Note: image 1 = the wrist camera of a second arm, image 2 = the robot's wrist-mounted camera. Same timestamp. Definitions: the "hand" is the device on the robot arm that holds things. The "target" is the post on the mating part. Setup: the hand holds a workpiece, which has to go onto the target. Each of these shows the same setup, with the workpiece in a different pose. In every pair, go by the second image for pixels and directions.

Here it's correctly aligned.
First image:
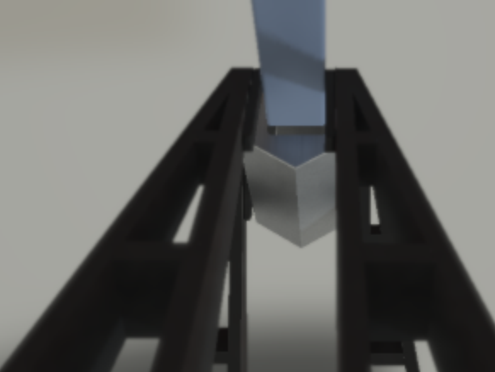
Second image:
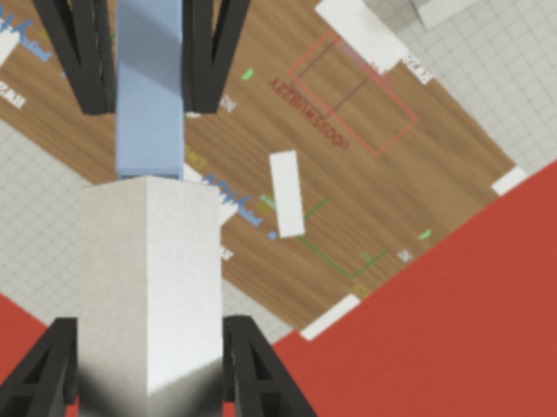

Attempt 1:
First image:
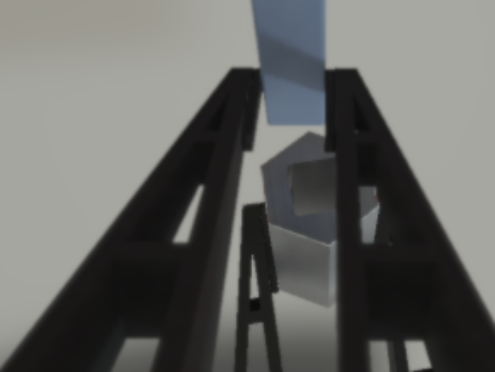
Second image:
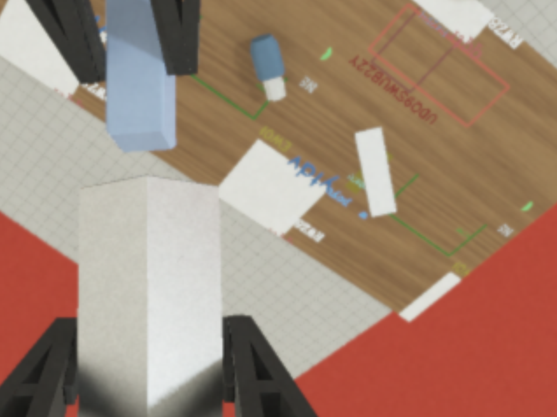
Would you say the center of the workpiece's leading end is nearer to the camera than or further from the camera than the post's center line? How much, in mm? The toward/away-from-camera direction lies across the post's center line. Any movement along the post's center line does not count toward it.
13.4 mm nearer
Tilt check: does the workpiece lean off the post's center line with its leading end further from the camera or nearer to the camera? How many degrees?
0 degrees
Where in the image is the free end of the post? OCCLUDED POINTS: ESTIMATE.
(141,142)
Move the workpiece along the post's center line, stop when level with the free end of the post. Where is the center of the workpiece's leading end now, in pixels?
(150,117)
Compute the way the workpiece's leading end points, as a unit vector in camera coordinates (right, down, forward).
[-0.01, -0.99, 0.14]
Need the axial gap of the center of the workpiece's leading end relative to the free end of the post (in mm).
16.3
